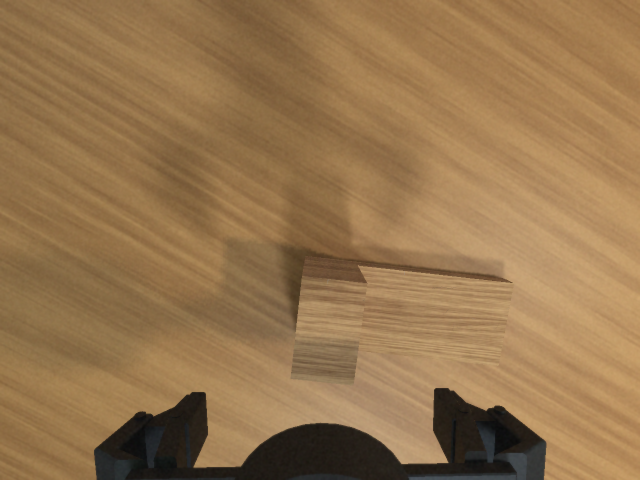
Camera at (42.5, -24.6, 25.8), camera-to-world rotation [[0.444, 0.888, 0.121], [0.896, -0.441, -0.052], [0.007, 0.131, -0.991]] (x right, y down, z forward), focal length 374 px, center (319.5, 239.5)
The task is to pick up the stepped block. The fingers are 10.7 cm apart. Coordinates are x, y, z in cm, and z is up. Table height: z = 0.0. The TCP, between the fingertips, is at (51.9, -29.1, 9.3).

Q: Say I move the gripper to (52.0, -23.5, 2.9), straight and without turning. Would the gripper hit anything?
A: Yes.
